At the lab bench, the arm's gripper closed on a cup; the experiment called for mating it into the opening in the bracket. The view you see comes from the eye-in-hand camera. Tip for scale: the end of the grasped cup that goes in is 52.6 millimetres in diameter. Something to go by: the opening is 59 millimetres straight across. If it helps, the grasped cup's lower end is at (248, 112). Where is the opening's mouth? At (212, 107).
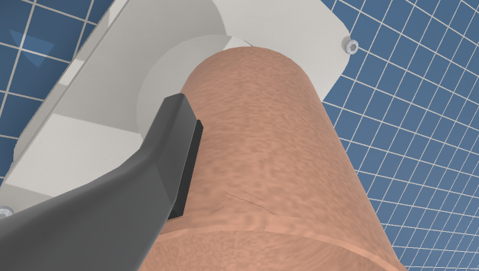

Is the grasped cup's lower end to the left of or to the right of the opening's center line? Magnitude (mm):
10.1 mm right

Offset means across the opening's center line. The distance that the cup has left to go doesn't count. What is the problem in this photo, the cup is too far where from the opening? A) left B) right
B

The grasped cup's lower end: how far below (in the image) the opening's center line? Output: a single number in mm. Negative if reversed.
-1.1

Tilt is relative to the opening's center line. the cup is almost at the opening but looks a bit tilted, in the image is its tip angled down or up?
its tip is angled up.

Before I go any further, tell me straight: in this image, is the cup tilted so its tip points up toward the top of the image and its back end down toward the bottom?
Yes
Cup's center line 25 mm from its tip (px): (247, 150)
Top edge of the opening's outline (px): (210, 34)
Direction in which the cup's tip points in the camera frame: [0.00, -0.43, 0.90]
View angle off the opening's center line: 28.2 deg
